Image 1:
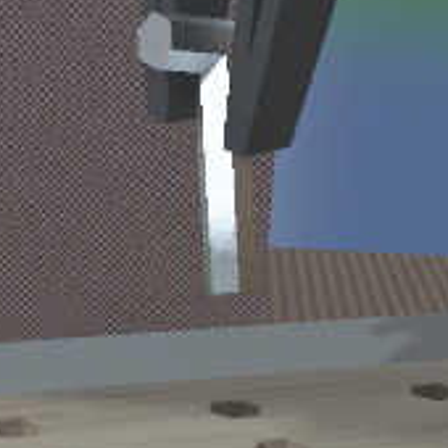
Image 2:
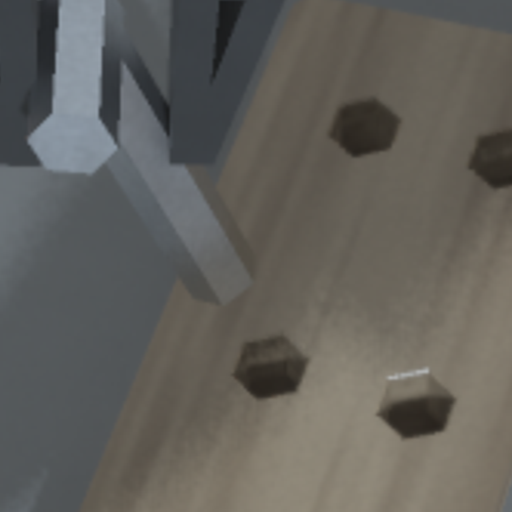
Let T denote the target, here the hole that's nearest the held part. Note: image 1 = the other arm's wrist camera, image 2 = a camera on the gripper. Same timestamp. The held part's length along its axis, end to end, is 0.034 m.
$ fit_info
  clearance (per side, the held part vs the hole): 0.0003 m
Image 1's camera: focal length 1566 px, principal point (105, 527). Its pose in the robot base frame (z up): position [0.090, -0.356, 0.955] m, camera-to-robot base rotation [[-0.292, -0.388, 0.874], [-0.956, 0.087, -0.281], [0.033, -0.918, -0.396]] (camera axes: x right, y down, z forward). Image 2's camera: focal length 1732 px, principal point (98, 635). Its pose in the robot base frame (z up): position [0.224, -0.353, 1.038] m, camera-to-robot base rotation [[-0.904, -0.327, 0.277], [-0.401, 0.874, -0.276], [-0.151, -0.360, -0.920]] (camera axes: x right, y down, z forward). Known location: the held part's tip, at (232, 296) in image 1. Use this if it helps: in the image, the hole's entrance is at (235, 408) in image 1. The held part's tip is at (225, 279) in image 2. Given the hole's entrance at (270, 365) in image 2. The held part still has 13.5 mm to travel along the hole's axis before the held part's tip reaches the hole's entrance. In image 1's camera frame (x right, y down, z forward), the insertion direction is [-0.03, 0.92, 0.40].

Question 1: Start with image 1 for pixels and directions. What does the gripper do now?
Swing the held part's back end 7° right and 16° to the near side, pivoting on its tip. Turn it 21° clockwise, as seen from its back end. Move the held part 1.4 mm right and 3.2 mm to the near side. Then slide it straight in.
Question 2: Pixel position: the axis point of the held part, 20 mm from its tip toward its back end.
(223, 132)
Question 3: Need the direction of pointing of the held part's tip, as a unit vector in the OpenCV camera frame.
[0.06, 0.99, 0.11]
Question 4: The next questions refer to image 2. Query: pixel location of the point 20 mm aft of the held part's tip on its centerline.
(134, 129)
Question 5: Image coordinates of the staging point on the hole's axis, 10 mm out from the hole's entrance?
(264, 310)
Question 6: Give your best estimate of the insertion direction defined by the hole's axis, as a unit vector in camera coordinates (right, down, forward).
[0.15, 0.36, 0.92]
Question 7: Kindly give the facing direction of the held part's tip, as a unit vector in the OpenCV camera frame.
[0.42, 0.44, 0.79]
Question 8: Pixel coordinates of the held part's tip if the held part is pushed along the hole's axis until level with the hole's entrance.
(236, 355)
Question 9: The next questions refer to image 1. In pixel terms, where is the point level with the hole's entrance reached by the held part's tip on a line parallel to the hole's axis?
(225, 399)
